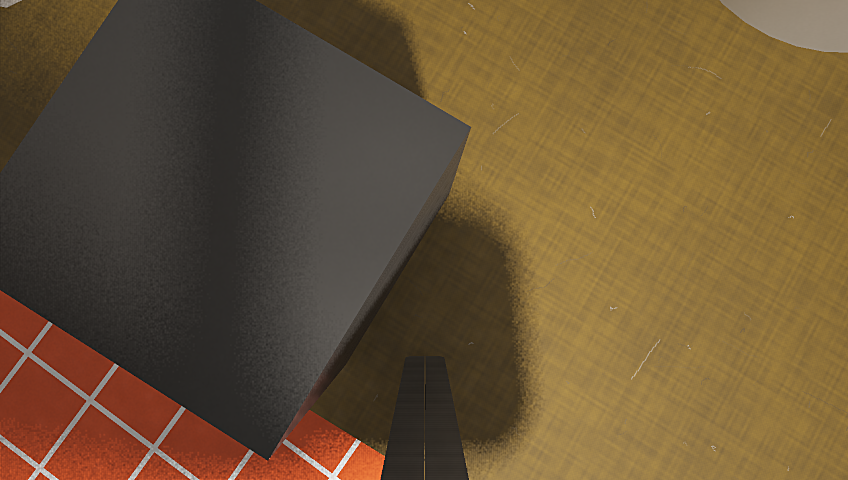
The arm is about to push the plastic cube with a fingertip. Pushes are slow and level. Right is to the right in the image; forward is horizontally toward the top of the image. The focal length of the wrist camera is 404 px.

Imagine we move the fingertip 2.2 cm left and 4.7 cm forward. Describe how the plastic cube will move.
It slides, and turns counterclockwise by about 20° (seen from above).

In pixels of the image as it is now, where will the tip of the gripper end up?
(351, 204)

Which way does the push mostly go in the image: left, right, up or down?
up

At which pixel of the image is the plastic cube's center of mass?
(278, 214)

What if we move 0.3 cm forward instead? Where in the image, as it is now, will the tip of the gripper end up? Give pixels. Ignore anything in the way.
(424, 349)

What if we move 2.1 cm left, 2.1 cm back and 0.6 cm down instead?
(357, 425)
